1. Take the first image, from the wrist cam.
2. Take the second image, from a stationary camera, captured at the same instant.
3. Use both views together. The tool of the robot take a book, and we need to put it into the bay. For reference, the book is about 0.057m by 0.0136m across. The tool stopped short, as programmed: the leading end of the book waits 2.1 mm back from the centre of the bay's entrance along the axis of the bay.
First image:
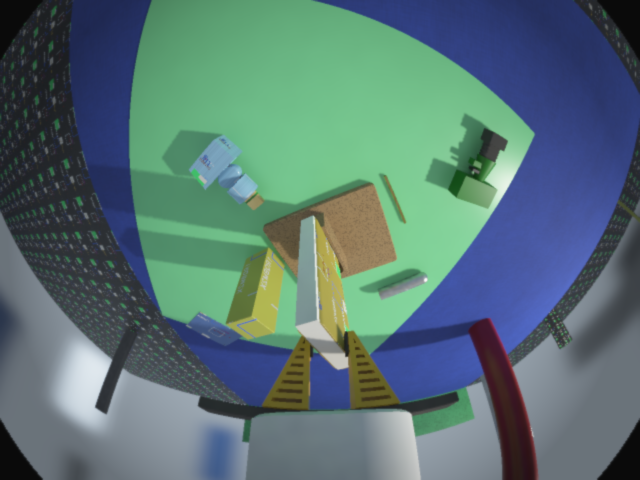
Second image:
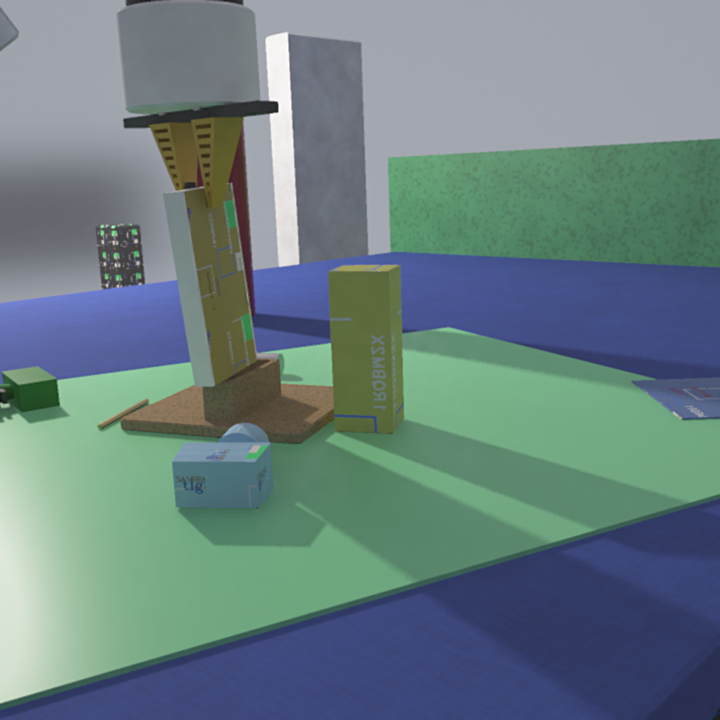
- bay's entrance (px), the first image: [327, 254]
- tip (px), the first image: [321, 243]
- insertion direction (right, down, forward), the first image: [-0.01, -0.60, 0.80]
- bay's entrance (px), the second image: [242, 369]
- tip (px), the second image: [228, 372]
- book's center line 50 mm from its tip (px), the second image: [215, 289]
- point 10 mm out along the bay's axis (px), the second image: [241, 353]
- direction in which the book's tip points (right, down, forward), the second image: [0.11, 0.96, 0.24]
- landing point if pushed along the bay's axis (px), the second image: [228, 375]
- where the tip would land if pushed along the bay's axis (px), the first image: [321, 241]
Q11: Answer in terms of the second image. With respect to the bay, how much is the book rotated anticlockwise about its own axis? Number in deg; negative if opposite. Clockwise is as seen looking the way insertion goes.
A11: 0
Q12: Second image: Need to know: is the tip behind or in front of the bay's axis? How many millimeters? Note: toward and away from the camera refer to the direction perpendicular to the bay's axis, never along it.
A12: in front, 15 mm
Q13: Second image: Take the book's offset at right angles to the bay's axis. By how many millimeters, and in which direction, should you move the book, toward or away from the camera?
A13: 15 mm away from the camera
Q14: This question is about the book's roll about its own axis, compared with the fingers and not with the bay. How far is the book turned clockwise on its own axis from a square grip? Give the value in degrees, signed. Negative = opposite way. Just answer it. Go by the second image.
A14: -25
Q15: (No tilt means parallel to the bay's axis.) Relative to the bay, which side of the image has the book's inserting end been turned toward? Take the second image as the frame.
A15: Right
